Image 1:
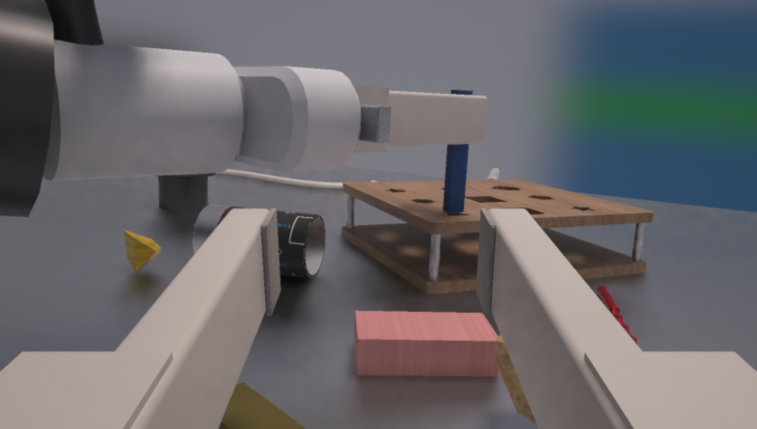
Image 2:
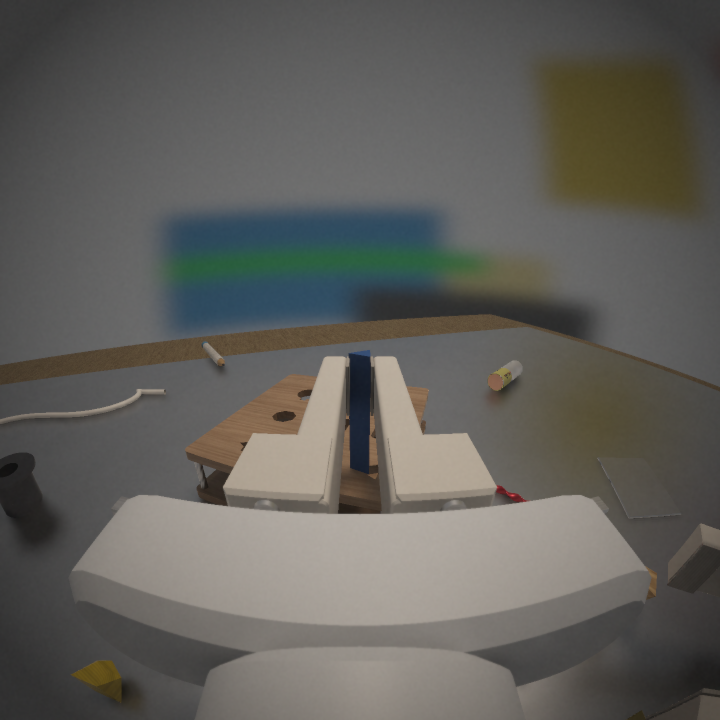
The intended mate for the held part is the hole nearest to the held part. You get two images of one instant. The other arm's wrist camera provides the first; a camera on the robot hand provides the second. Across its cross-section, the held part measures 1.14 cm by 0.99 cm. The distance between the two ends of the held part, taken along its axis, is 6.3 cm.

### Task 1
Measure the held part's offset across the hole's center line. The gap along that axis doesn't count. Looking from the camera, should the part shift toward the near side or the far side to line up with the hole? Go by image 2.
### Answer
Near side
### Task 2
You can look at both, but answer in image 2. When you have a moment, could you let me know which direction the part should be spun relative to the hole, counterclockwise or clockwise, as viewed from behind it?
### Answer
Clockwise
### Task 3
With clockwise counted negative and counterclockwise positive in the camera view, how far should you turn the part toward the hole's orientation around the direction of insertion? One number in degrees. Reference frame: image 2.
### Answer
-17°
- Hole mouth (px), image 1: (456, 213)
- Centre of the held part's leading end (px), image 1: (451, 211)
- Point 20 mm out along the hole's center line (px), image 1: (458, 175)
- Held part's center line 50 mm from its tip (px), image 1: (458, 115)
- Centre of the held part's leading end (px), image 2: (362, 468)
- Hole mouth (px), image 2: (371, 470)
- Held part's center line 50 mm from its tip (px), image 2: (362, 379)
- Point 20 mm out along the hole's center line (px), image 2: (371, 437)
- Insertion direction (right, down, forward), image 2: [0.00, 0.96, 0.30]
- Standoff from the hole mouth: 0.2 mm
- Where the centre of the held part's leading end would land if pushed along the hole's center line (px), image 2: (362, 468)
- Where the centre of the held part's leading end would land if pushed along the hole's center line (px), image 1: (451, 212)
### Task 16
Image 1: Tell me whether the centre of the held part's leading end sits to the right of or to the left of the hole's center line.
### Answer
Left
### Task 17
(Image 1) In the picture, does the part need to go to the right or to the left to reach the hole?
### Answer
It needs to go to the right.
